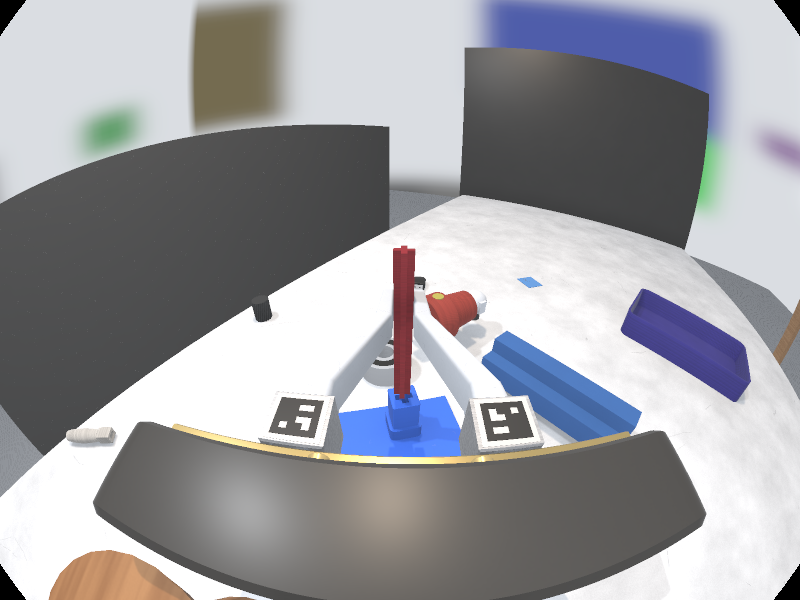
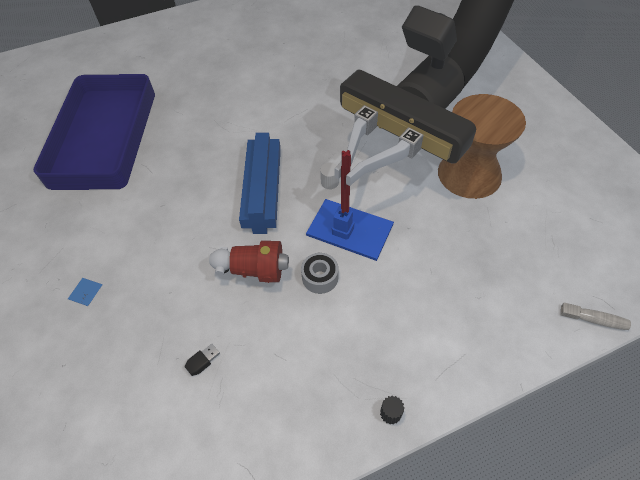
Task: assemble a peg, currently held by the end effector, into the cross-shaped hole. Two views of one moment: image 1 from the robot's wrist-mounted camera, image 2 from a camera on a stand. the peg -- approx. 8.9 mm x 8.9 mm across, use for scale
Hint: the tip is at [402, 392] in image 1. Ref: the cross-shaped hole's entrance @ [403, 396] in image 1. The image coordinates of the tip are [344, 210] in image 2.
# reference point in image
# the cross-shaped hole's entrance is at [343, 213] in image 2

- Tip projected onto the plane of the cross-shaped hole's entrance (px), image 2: [344, 213]
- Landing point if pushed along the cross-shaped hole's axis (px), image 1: [401, 398]
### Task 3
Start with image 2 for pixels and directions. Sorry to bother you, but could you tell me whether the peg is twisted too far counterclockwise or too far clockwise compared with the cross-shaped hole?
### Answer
Clockwise
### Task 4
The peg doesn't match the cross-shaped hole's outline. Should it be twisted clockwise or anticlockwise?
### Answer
anticlockwise
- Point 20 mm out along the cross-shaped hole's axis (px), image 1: [404, 371]
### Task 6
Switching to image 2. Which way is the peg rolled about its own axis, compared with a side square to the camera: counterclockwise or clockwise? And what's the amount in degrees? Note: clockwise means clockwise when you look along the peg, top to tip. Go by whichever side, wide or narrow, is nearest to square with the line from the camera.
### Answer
Hard to tell from this view: somewhere between 40° clockwise and 6° clockwise. A closer look or another angle would help.
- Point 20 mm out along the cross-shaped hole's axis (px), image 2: [343, 201]
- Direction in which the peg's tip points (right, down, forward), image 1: [-0.01, 0.86, 0.51]
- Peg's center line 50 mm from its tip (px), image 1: [403, 318]
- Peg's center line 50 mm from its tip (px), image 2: [345, 178]
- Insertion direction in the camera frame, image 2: [0.03, 0.55, 0.83]
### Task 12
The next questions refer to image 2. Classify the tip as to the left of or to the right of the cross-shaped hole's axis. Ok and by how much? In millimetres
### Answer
Right, 1.7 mm
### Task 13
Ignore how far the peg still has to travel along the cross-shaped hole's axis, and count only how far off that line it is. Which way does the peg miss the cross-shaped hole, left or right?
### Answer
right
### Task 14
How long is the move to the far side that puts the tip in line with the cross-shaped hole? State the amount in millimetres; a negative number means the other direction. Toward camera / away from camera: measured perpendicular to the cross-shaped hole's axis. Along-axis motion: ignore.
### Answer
-0.7
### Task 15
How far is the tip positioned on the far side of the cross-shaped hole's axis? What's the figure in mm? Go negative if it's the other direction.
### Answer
0.7
